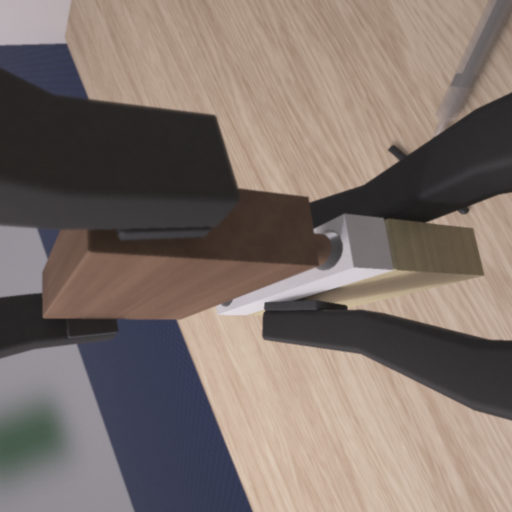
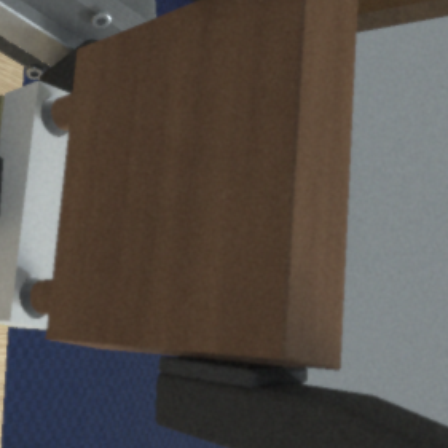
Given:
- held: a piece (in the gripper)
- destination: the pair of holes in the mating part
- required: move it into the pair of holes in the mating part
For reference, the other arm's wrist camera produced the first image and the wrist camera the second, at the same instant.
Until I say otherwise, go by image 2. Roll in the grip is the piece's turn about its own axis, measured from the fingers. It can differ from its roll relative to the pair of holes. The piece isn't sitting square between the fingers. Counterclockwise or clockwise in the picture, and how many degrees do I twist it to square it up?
Counterclockwise, 7°
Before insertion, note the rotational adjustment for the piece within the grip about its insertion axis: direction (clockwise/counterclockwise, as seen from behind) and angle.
Counterclockwise, 7°
